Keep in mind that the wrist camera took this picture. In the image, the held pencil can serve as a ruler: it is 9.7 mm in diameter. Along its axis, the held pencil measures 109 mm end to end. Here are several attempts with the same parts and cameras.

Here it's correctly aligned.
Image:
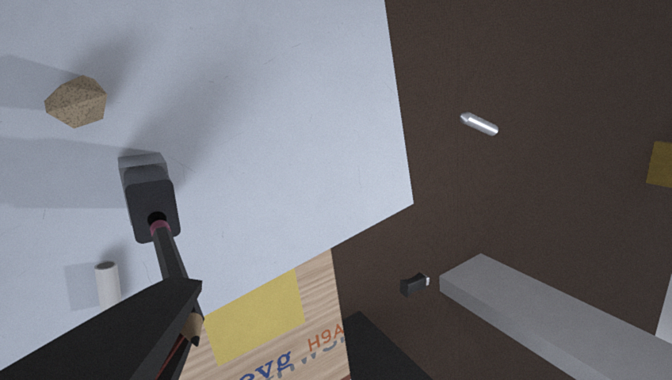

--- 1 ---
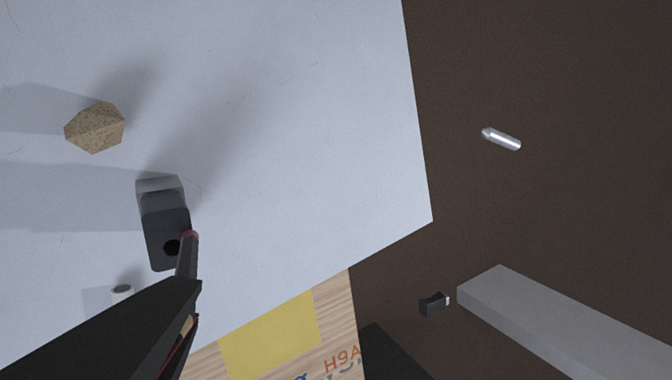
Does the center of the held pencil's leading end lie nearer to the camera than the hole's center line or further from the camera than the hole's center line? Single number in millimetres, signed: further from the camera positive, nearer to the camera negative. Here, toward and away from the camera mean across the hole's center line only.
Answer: -4.0

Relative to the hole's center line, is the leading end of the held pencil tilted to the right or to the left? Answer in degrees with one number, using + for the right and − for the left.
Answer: 7.9
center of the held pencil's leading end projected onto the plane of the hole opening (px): (190, 236)
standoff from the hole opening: 1.4 mm

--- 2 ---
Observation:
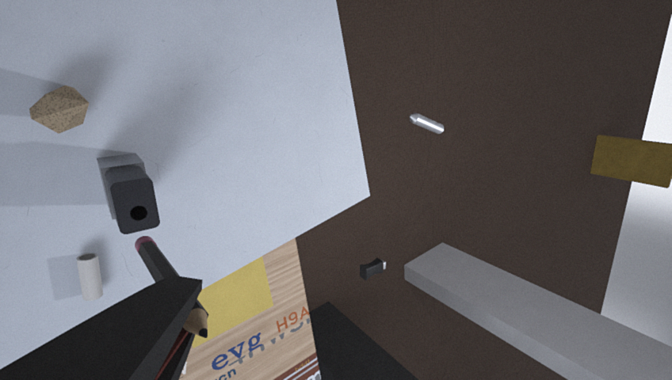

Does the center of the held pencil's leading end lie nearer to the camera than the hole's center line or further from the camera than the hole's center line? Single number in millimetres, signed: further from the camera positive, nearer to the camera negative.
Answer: -2.2

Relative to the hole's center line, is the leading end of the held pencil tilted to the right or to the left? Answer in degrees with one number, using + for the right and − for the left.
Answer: -2.7
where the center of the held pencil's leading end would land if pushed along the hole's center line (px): (130, 213)
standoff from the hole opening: 54.5 mm

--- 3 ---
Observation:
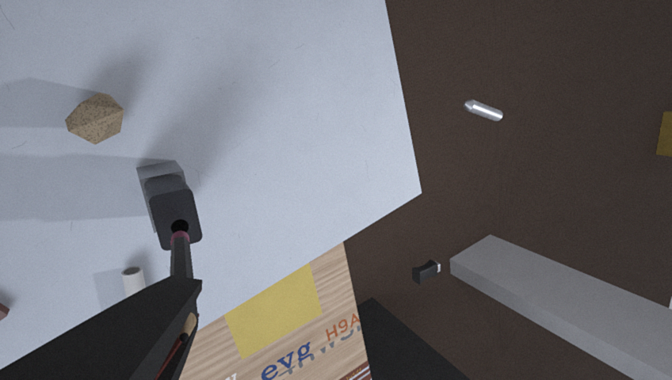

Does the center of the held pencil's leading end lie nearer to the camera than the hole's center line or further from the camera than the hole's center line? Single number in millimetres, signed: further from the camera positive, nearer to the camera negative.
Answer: -0.8

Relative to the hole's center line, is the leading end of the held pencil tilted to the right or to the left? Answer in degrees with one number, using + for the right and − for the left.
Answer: 5.4
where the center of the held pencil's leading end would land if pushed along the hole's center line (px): (175, 228)
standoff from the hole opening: 17.7 mm

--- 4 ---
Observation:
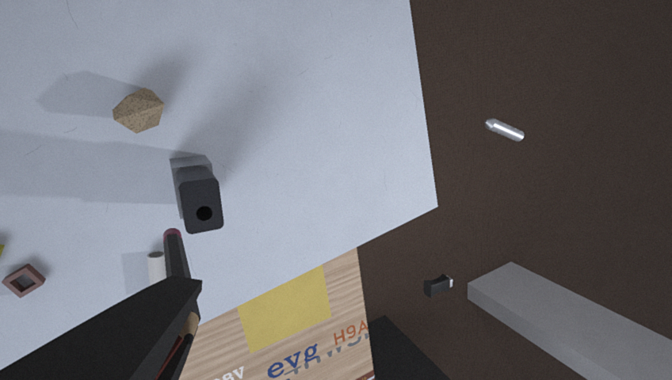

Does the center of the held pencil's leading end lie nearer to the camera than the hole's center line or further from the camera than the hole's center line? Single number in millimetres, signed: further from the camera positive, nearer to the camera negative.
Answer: -3.5

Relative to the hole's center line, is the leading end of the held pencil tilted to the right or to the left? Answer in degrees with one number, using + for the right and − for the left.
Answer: -0.7
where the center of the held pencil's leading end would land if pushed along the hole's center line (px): (169, 217)
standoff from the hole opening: 32.1 mm

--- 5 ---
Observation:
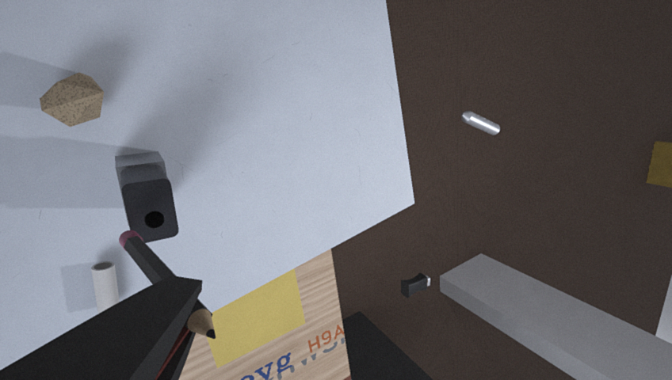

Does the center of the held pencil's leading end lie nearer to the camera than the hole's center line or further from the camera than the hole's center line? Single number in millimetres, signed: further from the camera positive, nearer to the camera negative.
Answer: 3.3

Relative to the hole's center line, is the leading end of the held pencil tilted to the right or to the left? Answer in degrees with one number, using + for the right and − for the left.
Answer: -11.3
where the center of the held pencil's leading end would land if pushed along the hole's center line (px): (127, 230)
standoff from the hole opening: 11.9 mm

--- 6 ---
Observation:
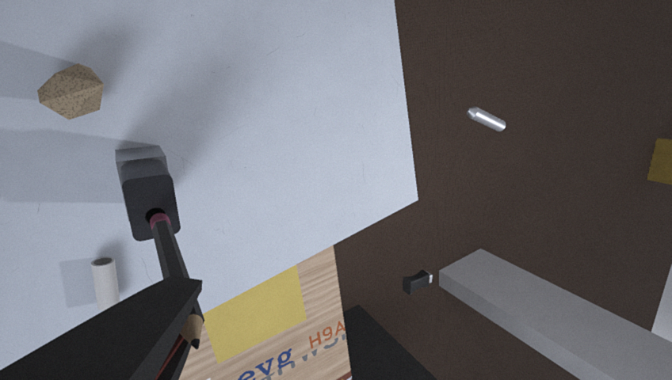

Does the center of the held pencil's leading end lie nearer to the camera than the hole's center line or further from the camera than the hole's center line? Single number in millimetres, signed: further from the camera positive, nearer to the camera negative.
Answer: 0.9
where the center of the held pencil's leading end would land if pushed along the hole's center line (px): (158, 217)
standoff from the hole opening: 5.0 mm

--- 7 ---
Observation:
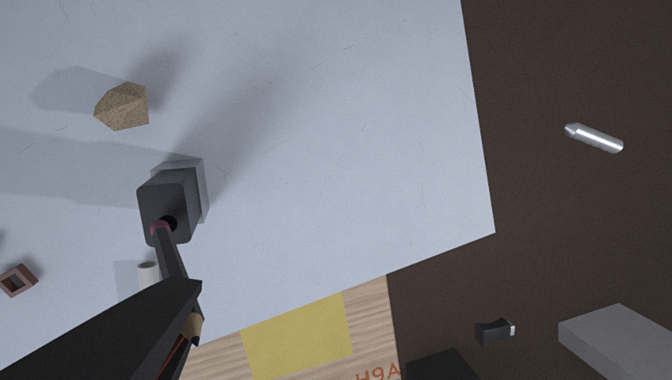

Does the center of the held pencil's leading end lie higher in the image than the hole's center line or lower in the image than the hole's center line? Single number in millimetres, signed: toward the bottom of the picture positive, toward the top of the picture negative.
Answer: 0.2

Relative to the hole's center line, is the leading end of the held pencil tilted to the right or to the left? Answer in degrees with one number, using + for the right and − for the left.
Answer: -17.7
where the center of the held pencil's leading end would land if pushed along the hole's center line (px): (161, 224)
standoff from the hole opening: 4.8 mm
